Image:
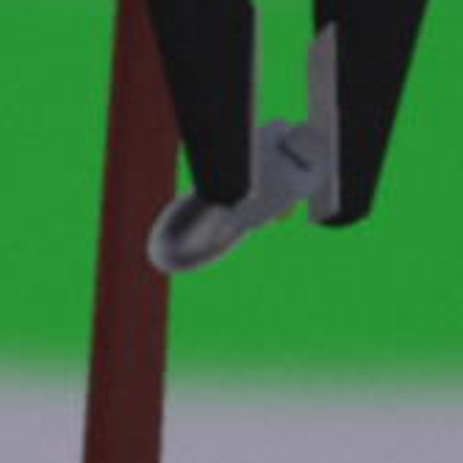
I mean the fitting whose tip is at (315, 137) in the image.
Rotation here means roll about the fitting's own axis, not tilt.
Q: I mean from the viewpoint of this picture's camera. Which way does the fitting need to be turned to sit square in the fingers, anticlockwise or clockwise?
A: Anticlockwise
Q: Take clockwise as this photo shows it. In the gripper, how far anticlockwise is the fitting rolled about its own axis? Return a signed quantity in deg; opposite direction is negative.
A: -29
